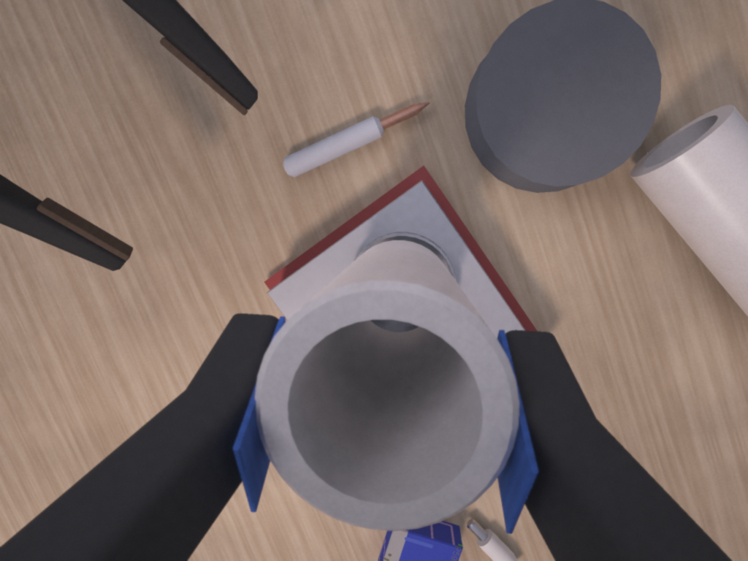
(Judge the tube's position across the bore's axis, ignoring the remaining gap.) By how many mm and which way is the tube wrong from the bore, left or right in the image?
1 mm left
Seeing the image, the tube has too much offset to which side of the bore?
The left
